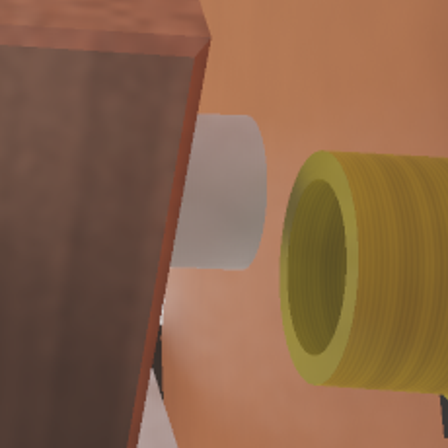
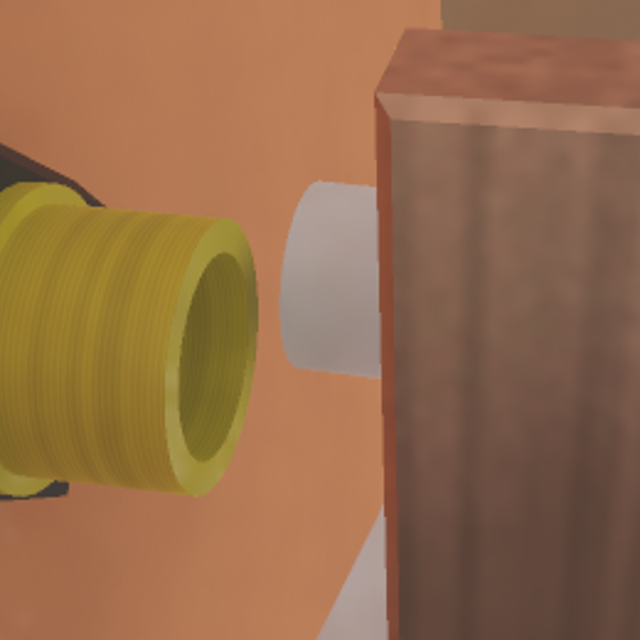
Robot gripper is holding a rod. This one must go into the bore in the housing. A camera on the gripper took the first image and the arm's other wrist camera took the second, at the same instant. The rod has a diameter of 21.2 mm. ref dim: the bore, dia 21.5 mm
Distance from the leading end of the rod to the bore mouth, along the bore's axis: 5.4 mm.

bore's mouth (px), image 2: (216, 356)
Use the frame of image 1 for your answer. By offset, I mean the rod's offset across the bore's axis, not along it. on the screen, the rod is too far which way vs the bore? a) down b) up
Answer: b
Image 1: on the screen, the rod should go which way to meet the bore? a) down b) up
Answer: a
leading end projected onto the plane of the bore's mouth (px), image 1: (282, 194)
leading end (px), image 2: (310, 274)
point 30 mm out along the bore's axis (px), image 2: (507, 386)
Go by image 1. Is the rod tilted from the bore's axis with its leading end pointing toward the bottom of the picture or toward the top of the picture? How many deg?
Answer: up, 1°
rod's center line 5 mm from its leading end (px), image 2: (353, 279)
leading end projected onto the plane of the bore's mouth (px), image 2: (264, 270)
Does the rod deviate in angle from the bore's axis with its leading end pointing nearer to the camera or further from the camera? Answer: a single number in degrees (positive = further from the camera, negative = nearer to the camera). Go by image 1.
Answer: +2
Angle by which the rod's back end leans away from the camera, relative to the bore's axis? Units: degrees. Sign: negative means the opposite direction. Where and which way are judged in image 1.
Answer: -2
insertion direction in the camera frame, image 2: [-0.99, -0.09, 0.12]
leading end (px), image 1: (242, 192)
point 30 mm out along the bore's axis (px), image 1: (66, 250)
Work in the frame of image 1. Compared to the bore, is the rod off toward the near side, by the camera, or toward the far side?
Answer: Toward the far side, 14.5 mm.
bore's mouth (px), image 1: (314, 266)
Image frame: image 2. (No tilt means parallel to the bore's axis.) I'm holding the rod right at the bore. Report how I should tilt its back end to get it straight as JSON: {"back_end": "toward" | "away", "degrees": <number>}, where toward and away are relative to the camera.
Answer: {"back_end": "away", "degrees": 2}
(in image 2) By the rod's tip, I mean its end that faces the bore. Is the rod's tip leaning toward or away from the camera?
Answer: It's leaning away from the camera.
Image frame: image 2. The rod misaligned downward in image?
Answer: No
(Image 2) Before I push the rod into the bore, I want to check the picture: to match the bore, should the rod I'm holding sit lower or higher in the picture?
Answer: lower
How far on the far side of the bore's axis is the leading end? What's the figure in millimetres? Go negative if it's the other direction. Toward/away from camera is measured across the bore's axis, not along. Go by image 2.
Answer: +14.0
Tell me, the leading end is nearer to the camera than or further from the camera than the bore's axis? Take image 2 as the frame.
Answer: further
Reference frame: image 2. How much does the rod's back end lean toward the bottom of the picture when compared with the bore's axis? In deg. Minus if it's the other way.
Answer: +1
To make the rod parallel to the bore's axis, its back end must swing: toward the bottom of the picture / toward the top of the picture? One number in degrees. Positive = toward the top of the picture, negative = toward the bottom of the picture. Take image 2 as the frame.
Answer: +1
